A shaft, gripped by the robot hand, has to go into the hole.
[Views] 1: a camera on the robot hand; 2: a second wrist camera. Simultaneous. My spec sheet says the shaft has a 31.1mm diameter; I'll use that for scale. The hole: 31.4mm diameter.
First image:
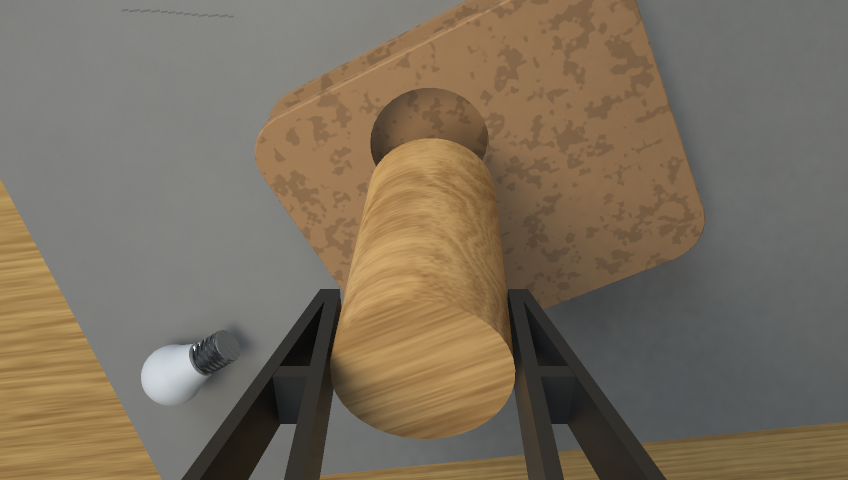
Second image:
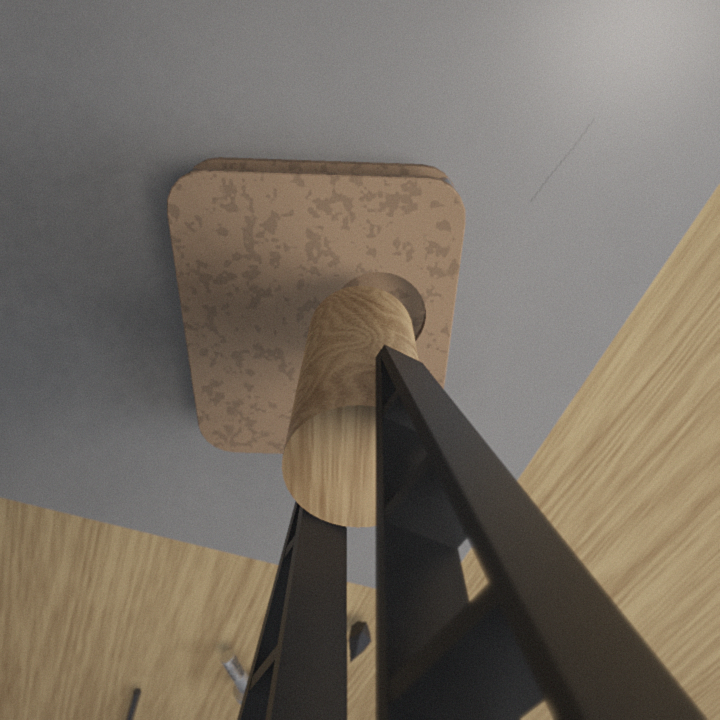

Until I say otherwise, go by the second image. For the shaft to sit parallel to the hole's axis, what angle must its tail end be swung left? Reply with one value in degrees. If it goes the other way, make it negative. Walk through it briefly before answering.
Tip at (360, 334)
50 mm back along its center line: (359, 433)
If it were straight, that would be at (359, 441)
The difference has a component of 0.5 px right
At about 4.52 px/mm, that's 0.5 / 4.52 = 0.1 mm
Its tail end leans asin(0.1 / 50) = 0° that way
Answer: 0
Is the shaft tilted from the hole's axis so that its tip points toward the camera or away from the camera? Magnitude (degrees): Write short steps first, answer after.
If it were straight, the shaft would be seen about 28° from end-on
It's seen about 26° from end-on
Its tail end leans 28 - 26 = 2° toward the camera, so its tip points away from the camera
Answer: 2° away
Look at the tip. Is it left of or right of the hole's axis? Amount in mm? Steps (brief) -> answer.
Tip at (360, 334), hole at (378, 316)
Gap along the axis ≈ 17.4 mm
Pushed straight in, it lands at (361, 309)
Its miss has a component of 16.8 px left
Scale that way ≈ 3.05 px/mm
Offset = 16.8 / 3.05 = 5.5 mm
Answer: 5.5 mm left
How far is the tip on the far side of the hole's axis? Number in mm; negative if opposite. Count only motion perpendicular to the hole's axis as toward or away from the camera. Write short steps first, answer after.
The second image: tip at (360, 334), hole at (378, 316)
The first image: tip at (431, 196), hole at (429, 145)
Let g be the gap along the axis, d the offset away from the second image's camera, and s the offset to the right in the second image
s ≈ -5.5 mm
In the second image it looks 5.1 mm out along the axis: 0.44 g + 0.9 d + 0.03 s = 5.1
In the first image it looks 12.5 mm out along the axis: 0.4 g - 0.44 d - 0.8 s = 12.5
Solving: g = 17.4 mm, d = -2.6 mm
Answer: -2.6
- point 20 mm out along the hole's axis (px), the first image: (430, 178)
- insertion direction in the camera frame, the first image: [0.00, -0.52, 0.85]
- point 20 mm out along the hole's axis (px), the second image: (379, 346)
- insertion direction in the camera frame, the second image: [0.01, -0.51, 0.86]
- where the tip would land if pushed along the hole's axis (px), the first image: (431, 166)
